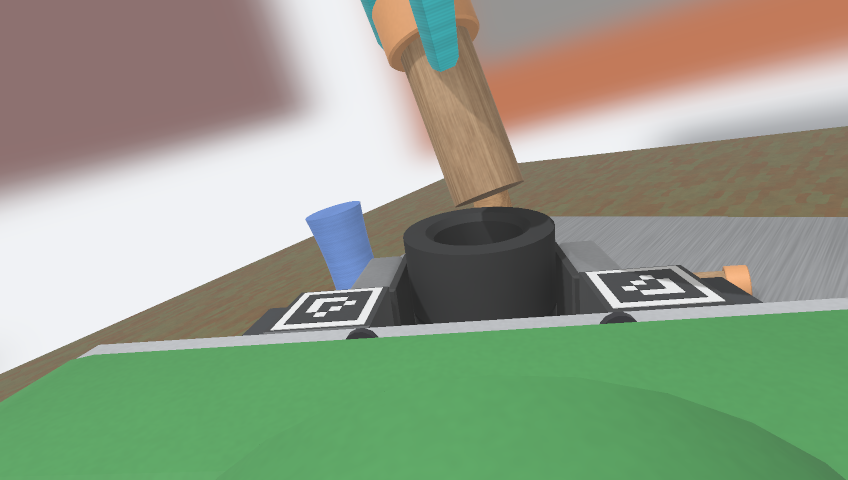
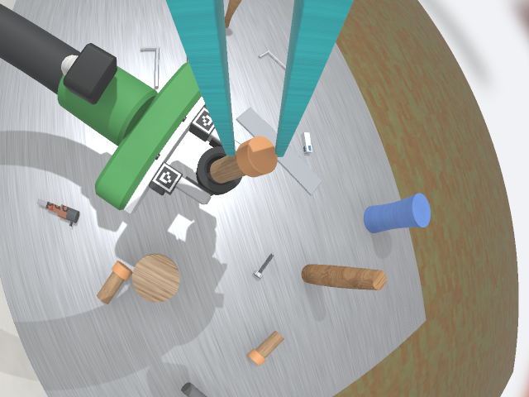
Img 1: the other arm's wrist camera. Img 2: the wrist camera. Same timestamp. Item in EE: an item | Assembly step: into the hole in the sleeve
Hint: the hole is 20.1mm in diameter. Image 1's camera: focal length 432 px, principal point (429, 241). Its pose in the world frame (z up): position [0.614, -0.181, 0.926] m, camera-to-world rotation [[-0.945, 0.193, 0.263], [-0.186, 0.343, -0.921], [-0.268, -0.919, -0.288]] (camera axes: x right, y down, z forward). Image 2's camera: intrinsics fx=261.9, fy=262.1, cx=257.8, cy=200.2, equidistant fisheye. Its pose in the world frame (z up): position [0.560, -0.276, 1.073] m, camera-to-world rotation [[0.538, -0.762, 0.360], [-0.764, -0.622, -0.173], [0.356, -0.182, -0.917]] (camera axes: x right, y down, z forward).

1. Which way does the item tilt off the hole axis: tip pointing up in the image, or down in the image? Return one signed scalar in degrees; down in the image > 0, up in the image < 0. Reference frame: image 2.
4

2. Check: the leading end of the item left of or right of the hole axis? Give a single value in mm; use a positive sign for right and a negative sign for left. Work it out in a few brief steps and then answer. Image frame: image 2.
Tip at (220, 171), hole at (220, 169)
Gap along the axis ≈ 7.1 mm
Pushed straight in, it lands at (219, 173)
Its miss has a component of 1.5 px left
Scale that way ≈ 1.39 px/mm
Offset = 1.5 / 1.39 = 1.1 mm
Answer: -1.1

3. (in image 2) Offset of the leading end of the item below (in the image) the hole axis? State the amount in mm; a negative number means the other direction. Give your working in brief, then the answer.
Tip at (220, 171), hole at (220, 169)
Gap along the axis ≈ 7.1 mm
Pushed straight in, it lands at (219, 173)
Its miss has a component of 4.4 px down in the image
Scale that way ≈ 1.38 px/mm
Offset = 4.4 / 1.38 = 3.2 mm
Answer: 3.2

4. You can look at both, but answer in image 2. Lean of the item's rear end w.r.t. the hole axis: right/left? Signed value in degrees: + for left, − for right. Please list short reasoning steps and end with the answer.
Tip at (220, 171)
30 mm back along its center line: (246, 161)
If it were straight, that would be at (226, 162)
The difference has a component of 20.0 px right
At about 1.68 px/mm, that's 20.0 / 1.68 = 11.9 mm
Its rear end leans asin(11.9 / 30) = 23° that way, so its tip points left
Answer: -23
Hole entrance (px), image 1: (477, 227)
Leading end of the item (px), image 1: (489, 194)
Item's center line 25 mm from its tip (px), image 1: (449, 88)
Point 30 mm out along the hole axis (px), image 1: (465, 86)
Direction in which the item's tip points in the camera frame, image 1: [0.35, 0.94, -0.02]
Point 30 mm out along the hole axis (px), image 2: (227, 160)
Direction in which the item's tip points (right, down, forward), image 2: [-0.63, 0.12, 0.77]
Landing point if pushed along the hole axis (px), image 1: (491, 224)
